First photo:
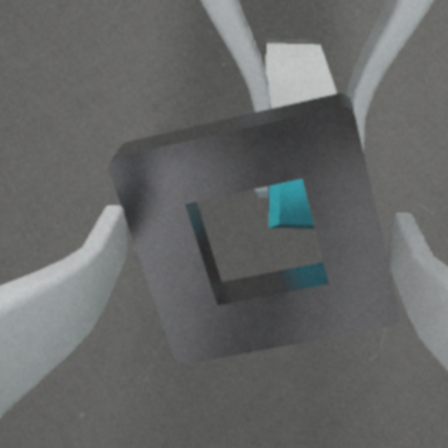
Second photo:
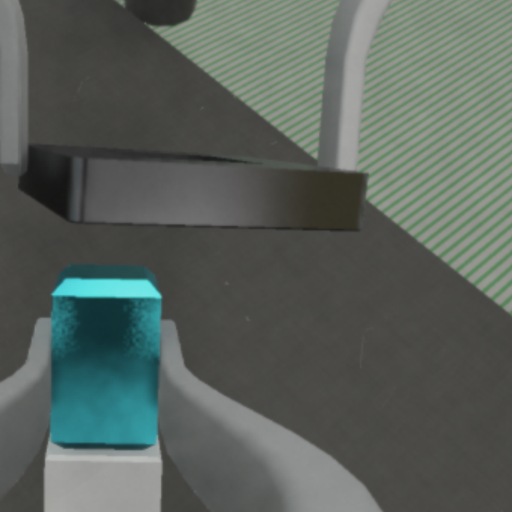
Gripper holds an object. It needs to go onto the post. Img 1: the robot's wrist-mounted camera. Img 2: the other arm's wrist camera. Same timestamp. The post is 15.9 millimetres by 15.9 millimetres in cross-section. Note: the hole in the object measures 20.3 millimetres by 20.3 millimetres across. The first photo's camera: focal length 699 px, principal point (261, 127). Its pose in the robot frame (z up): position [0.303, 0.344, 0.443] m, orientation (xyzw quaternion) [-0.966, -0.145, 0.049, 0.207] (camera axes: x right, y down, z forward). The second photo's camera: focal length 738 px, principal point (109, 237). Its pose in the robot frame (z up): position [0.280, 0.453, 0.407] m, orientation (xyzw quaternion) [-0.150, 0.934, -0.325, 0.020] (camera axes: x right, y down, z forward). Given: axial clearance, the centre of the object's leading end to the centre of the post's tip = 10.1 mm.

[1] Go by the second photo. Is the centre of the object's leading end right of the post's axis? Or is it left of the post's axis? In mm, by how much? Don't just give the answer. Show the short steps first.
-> Leading end at (170, 207), post at (106, 272)
Gap along the axis ≈ 10.1 mm
Pushed straight on, it lands at (168, 272)
Its miss has a component of 61.7 px right
Scale that way ≈ 6.41 px/mm
Offset = 61.7 / 6.41 = 9.6 mm
=> 9.6 mm right
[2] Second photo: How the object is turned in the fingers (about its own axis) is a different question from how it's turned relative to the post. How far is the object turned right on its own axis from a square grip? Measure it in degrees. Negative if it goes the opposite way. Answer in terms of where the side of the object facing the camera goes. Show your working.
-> Across its leading end, its midline runs from (37, 203) to (290, 212)
Square in the fingers, that would run from (36, 198) to (304, 216)
So it's rolled about 16° right
=> 16
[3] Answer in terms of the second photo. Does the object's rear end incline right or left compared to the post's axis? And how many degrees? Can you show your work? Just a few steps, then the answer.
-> Leading end at (170, 207)
10 mm back along its center line: (175, 142)
If it were straight, that would be at (172, 142)
The difference has a component of 3.1 px right
At about 6.56 px/mm, that's 3.1 / 6.56 = 0.5 mm
Its rear end leans asin(0.5 / 10) = 3° that way, so its leading end points left
=> 3° right
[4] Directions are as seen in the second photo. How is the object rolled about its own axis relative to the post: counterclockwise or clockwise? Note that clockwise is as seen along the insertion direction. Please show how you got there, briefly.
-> Across its leading end, its midline runs from (37, 203) to (290, 212)
Matched to the post, that would run from (36, 198) to (304, 216)
So it's rolled about 16° counterclockwise
=> counterclockwise
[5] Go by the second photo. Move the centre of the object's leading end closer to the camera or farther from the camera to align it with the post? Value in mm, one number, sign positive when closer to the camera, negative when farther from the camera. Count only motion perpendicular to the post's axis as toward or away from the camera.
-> 1.3
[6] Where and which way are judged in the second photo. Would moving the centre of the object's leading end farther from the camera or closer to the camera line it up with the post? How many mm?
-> 1.3 mm closer
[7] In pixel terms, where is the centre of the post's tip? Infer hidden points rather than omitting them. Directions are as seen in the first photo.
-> (310, 196)
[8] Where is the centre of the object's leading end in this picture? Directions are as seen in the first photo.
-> (260, 223)
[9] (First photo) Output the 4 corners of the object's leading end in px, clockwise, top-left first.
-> (116, 143), (349, 90), (396, 299), (183, 339)
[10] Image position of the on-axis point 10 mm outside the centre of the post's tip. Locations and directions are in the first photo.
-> (314, 219)
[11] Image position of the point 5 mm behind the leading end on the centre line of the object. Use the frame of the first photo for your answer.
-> (259, 236)
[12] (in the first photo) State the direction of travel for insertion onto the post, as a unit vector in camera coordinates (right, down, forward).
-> [0.01, -0.32, 0.95]
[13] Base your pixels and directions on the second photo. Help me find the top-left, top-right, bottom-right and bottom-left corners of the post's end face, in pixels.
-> (70, 264), (143, 265), (147, 280), (66, 279)
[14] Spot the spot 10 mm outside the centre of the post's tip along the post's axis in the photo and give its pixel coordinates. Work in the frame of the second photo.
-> (108, 208)
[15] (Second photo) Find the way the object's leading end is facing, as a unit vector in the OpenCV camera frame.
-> [-0.07, 0.99, 0.15]
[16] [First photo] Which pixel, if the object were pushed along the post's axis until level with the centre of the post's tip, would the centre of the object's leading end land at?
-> (261, 200)
